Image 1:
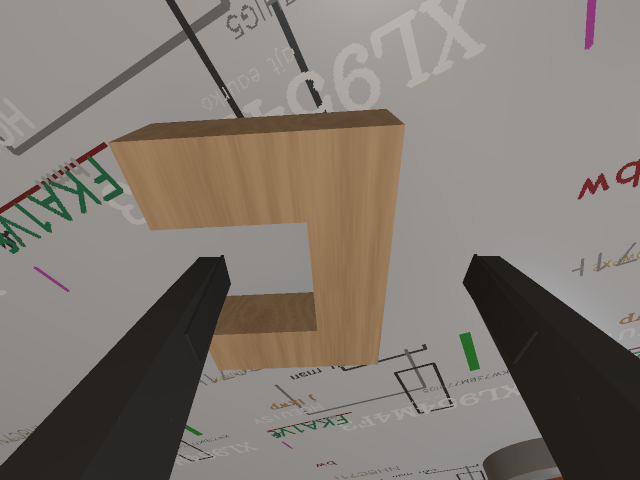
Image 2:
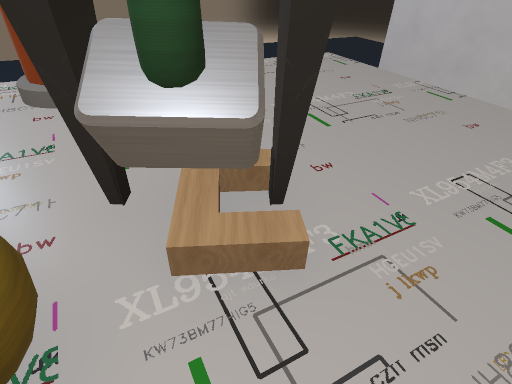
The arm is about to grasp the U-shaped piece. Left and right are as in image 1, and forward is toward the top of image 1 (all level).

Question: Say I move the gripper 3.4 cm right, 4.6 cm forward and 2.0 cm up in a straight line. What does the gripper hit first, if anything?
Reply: The U-shaped piece
